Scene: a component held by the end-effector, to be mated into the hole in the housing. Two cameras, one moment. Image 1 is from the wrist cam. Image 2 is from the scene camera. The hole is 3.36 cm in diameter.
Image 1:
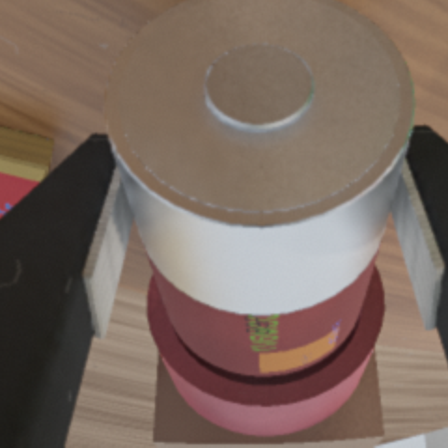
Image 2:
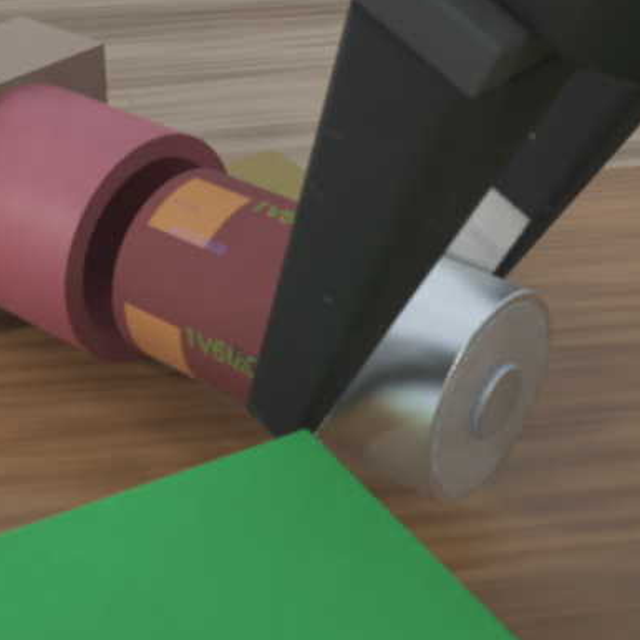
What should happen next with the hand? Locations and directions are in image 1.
It's lined up and straight, so push it straight in.

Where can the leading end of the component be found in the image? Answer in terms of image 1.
[263, 289]

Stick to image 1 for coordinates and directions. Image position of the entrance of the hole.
[265, 300]

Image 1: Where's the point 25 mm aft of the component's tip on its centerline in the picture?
[262, 231]

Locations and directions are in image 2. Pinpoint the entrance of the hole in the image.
[153, 251]

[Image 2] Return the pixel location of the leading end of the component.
[180, 261]

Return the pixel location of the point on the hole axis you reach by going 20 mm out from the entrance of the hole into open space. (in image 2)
[242, 290]

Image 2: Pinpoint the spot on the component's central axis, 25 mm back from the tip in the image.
[295, 312]

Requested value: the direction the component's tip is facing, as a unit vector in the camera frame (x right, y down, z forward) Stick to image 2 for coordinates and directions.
[-0.74, -0.35, 0.57]

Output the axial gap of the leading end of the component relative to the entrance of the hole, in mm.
5.9

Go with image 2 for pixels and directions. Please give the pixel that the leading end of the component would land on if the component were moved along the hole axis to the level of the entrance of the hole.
[154, 250]

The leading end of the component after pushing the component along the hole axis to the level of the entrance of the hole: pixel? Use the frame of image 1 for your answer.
[264, 300]

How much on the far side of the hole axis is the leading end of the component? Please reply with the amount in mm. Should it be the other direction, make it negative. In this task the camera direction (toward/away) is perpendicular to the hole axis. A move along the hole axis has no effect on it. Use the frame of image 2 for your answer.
0.2

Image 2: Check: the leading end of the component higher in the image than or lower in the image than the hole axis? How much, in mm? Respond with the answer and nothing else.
0.2 mm higher
